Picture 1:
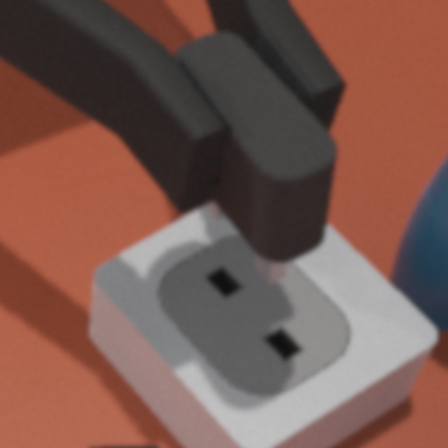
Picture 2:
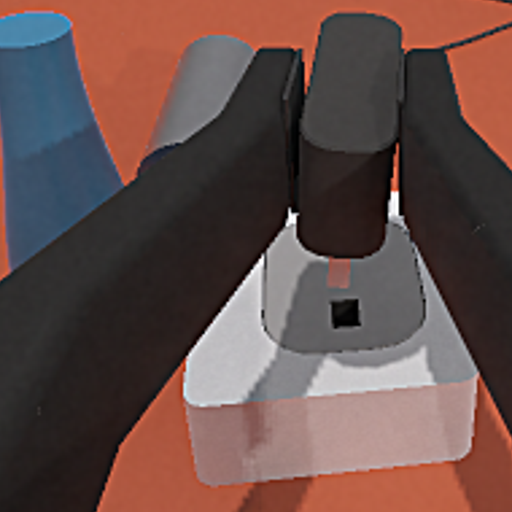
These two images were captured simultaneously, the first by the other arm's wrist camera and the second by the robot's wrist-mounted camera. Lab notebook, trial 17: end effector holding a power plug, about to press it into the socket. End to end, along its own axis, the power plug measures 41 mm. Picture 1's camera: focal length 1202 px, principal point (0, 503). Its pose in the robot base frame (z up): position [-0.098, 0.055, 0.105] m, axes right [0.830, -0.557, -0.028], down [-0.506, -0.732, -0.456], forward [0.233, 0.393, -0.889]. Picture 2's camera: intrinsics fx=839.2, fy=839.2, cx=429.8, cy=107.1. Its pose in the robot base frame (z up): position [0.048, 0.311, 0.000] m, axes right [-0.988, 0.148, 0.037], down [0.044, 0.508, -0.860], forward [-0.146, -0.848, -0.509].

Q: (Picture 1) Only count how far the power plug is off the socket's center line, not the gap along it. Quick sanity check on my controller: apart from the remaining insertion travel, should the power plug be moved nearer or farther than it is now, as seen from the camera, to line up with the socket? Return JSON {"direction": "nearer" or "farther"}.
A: {"direction": "nearer"}

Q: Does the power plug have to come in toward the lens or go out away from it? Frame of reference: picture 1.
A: in

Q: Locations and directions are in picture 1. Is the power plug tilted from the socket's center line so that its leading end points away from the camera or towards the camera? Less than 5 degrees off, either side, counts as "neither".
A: neither

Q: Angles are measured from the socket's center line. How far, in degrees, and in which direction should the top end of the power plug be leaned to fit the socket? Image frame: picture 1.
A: 6.4° to the right

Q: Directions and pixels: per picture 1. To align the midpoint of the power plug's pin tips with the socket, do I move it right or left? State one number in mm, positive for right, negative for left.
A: +6.3

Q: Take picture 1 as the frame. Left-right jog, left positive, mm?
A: -6.3 mm

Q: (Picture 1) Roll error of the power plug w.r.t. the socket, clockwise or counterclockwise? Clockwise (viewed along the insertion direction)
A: clockwise
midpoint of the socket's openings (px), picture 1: (253, 312)
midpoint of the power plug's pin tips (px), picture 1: (243, 240)
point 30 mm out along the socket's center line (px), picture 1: (275, 229)
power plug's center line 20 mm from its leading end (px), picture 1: (247, 176)
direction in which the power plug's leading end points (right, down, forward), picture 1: [0.13, 0.49, 0.86]
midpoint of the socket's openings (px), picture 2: (342, 278)
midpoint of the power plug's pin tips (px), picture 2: (343, 237)
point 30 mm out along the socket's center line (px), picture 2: (339, 168)
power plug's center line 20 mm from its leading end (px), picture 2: (349, 162)
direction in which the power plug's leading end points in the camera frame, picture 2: [-0.12, 0.81, 0.57]
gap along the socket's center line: 18.4 mm
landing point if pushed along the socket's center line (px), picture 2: (344, 303)
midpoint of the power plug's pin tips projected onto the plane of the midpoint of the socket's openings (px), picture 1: (231, 290)

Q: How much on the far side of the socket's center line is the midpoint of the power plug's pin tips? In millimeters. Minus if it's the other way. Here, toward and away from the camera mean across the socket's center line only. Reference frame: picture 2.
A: -8.1

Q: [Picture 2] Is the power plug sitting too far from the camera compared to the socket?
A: No
